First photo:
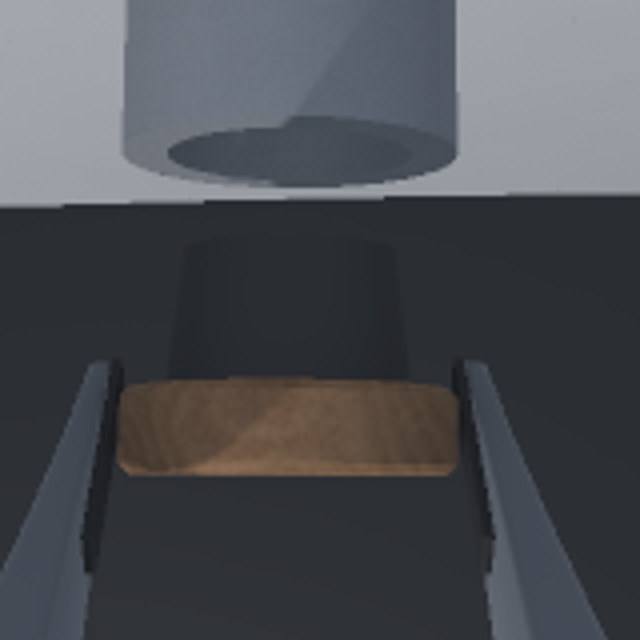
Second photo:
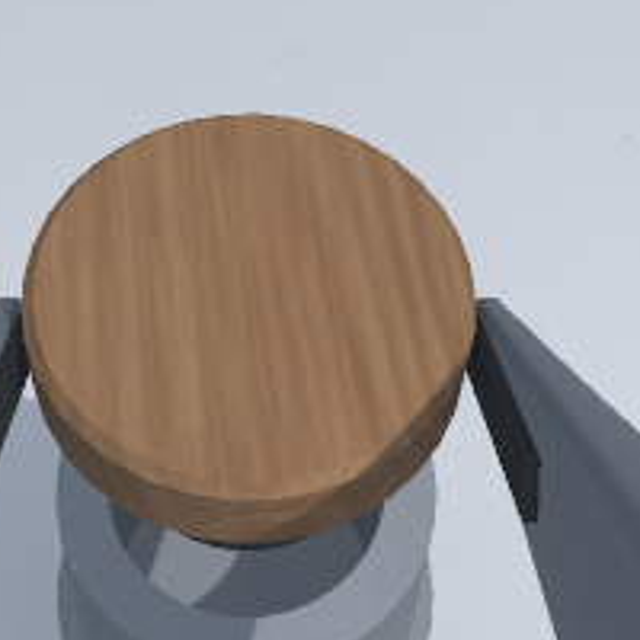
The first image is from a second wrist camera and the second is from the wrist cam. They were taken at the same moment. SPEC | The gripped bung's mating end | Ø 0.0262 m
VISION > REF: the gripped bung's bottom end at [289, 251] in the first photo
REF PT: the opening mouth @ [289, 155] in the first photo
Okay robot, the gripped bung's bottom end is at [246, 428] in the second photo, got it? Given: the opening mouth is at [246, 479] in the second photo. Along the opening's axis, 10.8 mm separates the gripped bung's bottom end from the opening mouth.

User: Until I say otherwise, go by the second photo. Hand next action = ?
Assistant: It's lined up and straight, so push it straight in.
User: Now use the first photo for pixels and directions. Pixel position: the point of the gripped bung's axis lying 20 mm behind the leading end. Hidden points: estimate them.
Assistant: [287, 434]
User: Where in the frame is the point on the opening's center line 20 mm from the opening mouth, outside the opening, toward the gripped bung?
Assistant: [288, 335]
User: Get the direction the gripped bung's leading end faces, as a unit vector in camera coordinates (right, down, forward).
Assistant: [0.01, -0.99, 0.10]
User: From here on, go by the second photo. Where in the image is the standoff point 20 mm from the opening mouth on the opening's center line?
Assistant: [247, 374]
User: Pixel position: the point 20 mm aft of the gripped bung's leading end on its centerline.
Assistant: [248, 309]
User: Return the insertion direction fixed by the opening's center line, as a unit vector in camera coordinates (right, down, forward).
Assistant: [-0.01, 0.68, 0.73]
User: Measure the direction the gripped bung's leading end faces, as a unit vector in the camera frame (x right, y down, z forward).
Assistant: [-0.01, 0.68, 0.73]
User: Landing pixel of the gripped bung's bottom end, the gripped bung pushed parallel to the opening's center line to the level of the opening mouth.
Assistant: [246, 482]
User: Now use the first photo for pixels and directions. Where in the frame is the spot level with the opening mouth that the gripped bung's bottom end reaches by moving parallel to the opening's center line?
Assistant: [289, 155]
